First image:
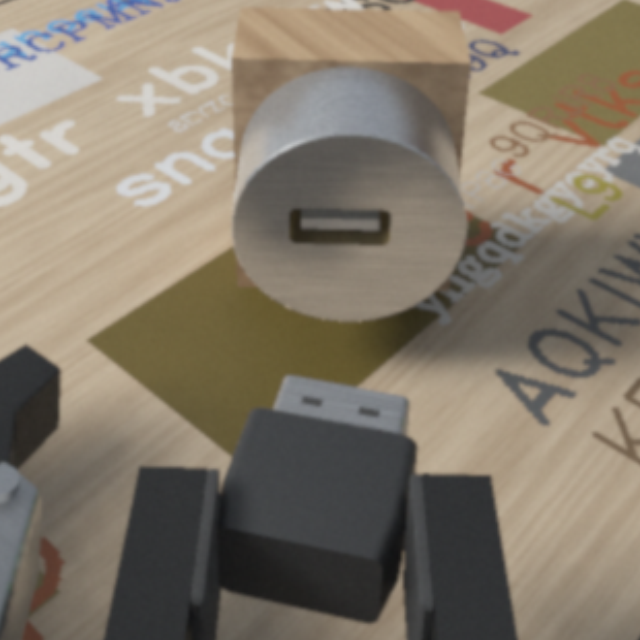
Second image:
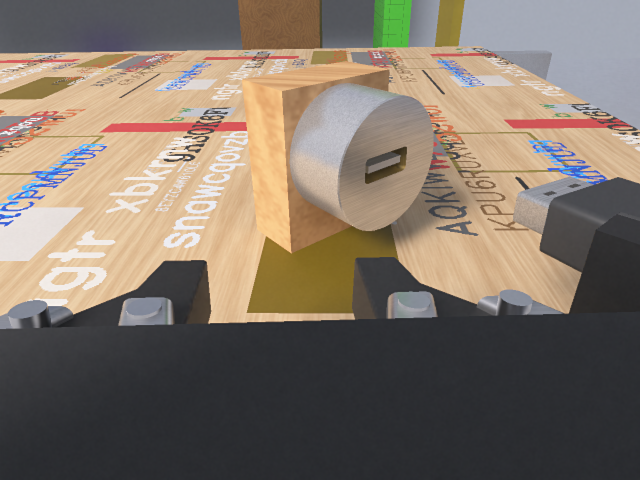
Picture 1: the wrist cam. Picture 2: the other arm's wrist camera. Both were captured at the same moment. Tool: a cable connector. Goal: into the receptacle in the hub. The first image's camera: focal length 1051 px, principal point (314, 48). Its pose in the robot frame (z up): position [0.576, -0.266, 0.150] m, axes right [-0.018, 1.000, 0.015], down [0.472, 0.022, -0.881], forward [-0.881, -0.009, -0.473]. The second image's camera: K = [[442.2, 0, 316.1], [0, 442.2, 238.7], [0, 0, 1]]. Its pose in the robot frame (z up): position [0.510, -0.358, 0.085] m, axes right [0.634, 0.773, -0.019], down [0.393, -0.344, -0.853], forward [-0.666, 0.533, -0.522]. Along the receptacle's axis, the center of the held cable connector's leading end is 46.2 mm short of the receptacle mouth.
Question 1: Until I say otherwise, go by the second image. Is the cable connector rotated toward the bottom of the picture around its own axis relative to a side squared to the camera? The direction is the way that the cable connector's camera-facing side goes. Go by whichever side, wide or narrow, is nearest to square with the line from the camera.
yes

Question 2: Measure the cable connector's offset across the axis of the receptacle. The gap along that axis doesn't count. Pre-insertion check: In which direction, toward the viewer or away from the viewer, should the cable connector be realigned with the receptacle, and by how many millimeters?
Away from the viewer, 2.1 mm

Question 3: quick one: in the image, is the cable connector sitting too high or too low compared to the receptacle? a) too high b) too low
a

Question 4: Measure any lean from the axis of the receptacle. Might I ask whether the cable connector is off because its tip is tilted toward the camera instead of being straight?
No
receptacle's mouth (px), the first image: (339, 227)
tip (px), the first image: (345, 404)
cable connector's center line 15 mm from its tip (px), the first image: (321, 491)
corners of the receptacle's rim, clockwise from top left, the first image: (289, 207), (391, 210), (389, 245), (289, 243)
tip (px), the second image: (541, 198)
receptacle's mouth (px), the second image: (386, 164)
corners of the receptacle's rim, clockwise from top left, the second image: (365, 159), (407, 145), (405, 169), (364, 185)
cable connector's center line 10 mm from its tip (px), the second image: (583, 215)
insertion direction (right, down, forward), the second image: [-0.63, -0.39, 0.67]
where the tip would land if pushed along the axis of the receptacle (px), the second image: (389, 146)
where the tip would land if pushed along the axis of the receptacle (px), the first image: (343, 201)

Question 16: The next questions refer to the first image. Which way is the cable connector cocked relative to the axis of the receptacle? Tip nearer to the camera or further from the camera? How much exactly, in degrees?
further, 2.9 deg

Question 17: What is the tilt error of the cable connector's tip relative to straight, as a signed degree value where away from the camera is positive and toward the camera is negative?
+2.9°
